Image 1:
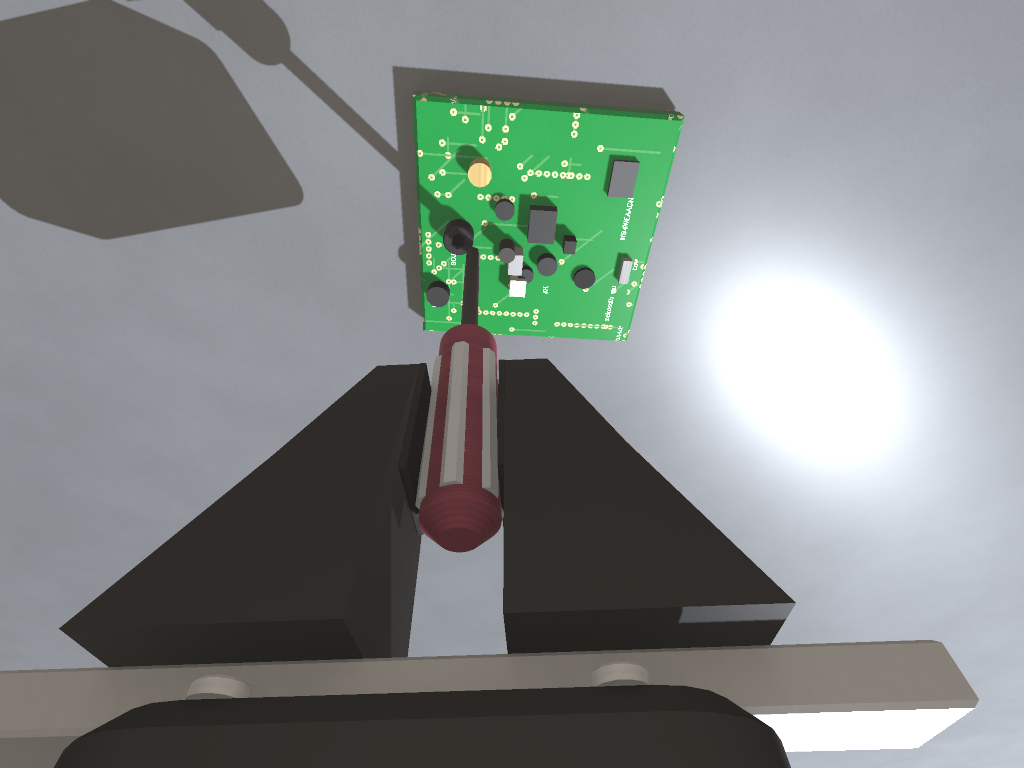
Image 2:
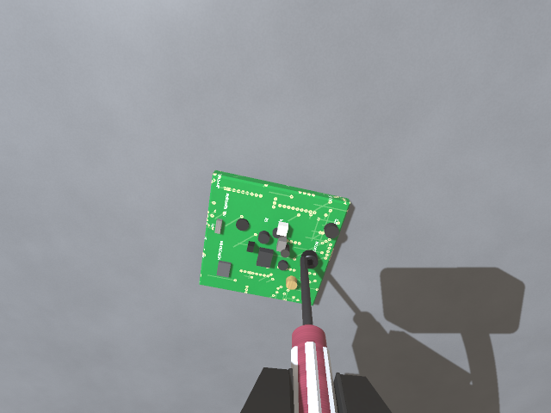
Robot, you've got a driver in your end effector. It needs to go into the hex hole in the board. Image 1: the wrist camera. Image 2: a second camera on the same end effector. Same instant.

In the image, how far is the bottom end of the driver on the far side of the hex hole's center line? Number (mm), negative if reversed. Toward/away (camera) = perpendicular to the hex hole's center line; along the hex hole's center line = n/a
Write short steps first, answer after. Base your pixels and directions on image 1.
Image 1: tip at [472, 252], hex hole at [457, 241]
Image 2: tip at [303, 259], hex hole at [310, 262]
Let g be the gap along the axis, d the offset away from image 1's camera, and s the offset to the right in image 1
s ≈ 4.5 mm
In image 1 it looks 2.0 mm out along the axis: 0.4 g + 0.91 d - 0.03 s = 2.0
In image 2 it looks -2.2 mm out along the axis: 0.6 g - 0.7 d - 0.38 s = -2.2
Solving: g = 1.3 mm, d = 1.8 mm
Answer: 1.8
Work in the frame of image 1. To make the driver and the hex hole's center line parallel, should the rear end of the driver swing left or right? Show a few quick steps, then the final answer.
Tip at [472, 252]
50 mm back along its center line: [467, 358]
If it were straight, that would be at [461, 358]
The difference has a component of 6.6 px right
At about 5.0 px/mm, that's 6.6 / 5.0 = 1.3 mm
Its rear end leans asin(1.3 / 50) = 1° that way, so its tip points left
Answer: Left
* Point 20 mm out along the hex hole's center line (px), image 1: [452, 274]
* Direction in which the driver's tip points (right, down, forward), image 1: [-0.04, -0.63, 0.78]
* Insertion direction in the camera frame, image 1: [-0.01, -0.63, 0.78]
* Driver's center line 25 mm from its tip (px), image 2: [305, 294]
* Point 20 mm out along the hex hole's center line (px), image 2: [314, 289]
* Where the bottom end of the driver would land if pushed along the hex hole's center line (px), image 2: [303, 257]
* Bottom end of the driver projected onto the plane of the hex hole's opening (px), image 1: [473, 250]
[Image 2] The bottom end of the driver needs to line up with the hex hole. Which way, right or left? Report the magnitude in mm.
3.1 mm right
